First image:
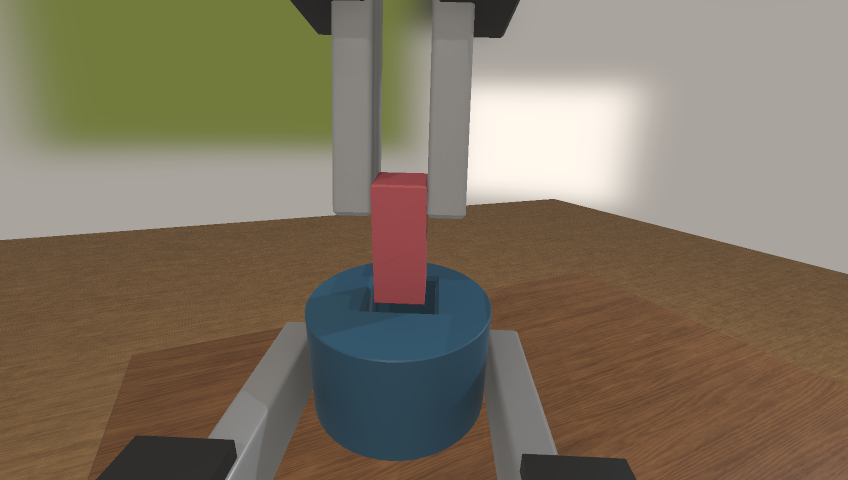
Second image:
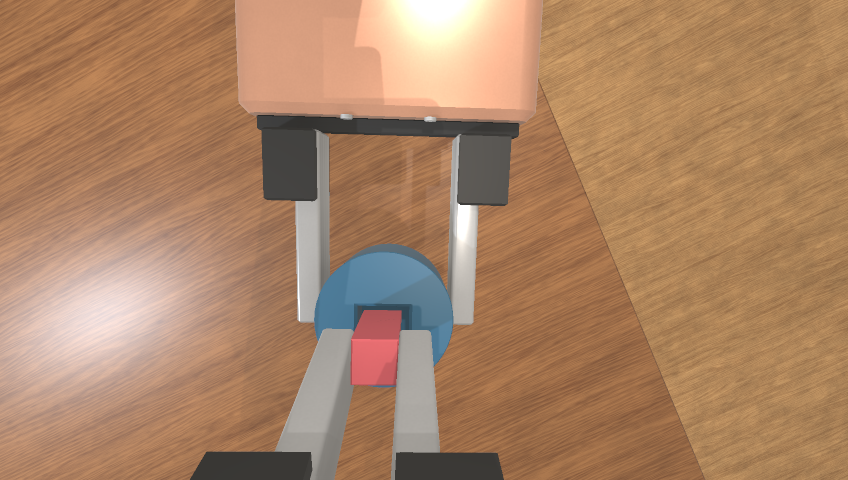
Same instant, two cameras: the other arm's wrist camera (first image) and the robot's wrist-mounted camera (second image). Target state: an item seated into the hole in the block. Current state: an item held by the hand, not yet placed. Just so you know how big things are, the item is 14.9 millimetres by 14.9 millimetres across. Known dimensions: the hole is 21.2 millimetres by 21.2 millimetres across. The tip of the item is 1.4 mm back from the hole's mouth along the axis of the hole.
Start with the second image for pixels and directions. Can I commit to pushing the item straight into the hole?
Yes. It's lined up and straight, so push it straight in.
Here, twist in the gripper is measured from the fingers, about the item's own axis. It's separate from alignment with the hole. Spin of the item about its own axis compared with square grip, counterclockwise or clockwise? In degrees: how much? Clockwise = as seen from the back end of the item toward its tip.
0°
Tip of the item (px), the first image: (401, 292)
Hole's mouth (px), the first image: (402, 292)
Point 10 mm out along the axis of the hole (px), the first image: (402, 264)
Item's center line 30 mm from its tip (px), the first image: (401, 200)
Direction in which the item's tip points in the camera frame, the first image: [-0.02, 0.92, 0.39]
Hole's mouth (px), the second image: (382, 332)
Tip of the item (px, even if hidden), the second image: (382, 327)
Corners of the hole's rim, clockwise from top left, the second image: (357, 306), (409, 307), (408, 357), (356, 357)
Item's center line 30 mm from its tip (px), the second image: (376, 355)
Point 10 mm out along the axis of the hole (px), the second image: (380, 340)
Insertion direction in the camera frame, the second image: [-0.03, -0.08, 1.00]
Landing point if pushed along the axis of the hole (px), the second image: (382, 326)
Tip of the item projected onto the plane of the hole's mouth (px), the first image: (401, 295)
